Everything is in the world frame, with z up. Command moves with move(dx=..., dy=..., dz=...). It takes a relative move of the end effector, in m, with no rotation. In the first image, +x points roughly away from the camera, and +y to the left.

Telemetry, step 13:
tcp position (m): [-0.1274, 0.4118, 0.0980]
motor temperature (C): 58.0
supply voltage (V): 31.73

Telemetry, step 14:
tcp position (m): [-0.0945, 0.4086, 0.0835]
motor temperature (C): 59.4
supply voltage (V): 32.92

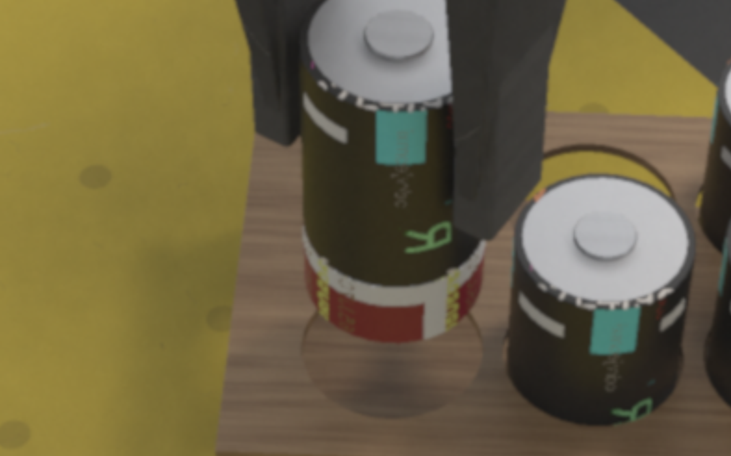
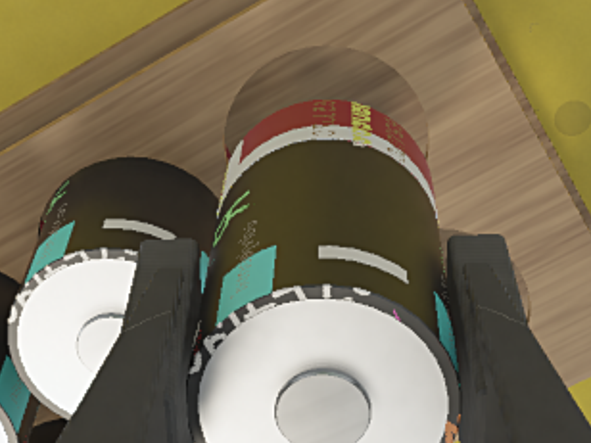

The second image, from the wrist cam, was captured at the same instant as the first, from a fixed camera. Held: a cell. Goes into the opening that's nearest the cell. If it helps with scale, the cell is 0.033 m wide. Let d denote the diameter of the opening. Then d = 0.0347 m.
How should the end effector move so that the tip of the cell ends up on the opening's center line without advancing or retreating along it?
move(dx=-0.0006, dy=0.0002, dz=0.0000)
